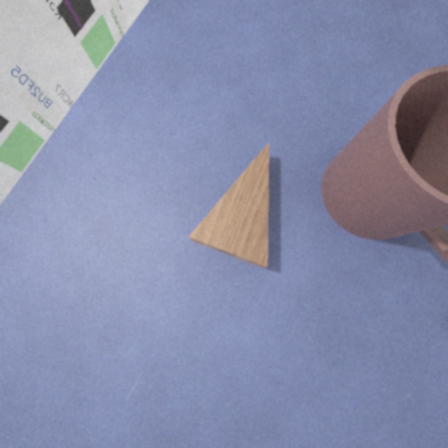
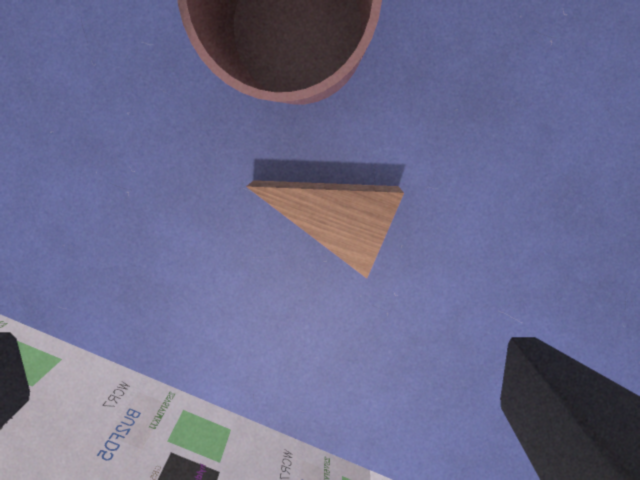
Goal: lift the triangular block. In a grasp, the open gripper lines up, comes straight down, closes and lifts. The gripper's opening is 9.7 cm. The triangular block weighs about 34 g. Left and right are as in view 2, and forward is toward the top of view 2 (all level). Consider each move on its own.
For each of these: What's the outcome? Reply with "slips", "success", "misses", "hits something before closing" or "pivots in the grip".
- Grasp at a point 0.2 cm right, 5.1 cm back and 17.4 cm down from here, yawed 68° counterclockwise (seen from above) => hits something before closing
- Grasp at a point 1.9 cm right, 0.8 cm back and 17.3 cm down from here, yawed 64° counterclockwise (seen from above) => success
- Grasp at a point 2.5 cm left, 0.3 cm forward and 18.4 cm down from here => hits something before closing
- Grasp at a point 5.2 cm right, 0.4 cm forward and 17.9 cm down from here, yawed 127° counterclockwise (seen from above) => hits something before closing
